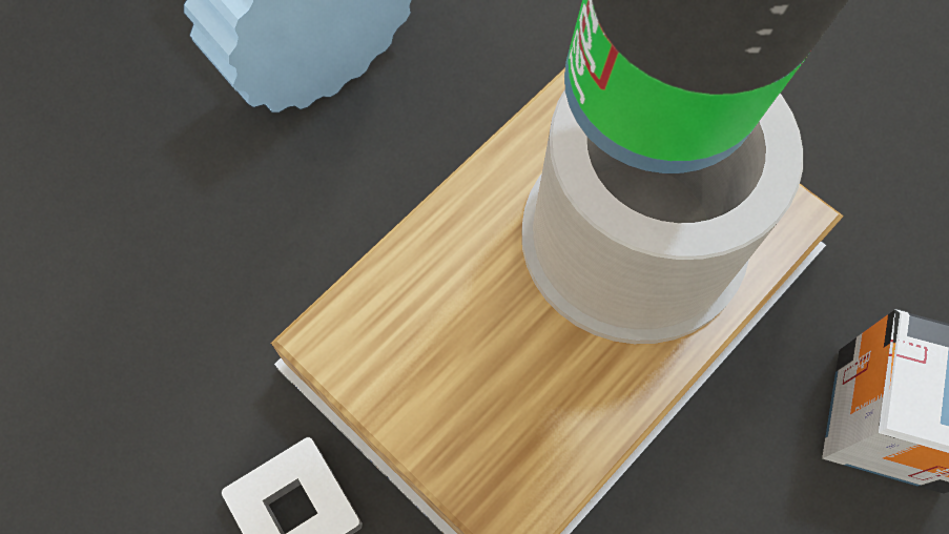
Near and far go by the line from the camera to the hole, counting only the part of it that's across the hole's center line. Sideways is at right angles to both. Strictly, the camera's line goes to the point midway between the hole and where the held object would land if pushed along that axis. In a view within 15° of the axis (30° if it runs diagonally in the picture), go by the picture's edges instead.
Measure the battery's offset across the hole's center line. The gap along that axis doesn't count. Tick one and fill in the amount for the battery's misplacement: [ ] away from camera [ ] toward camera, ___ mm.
Toward camera, 4.1 mm
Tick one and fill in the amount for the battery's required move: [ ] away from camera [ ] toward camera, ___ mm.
Away from camera, 4.1 mm
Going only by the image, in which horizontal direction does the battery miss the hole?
Leftward
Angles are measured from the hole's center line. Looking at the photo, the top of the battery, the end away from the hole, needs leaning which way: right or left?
left
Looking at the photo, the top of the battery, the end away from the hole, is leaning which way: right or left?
right
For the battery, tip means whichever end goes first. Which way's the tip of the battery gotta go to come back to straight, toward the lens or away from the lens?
Toward
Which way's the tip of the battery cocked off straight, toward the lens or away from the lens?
Away
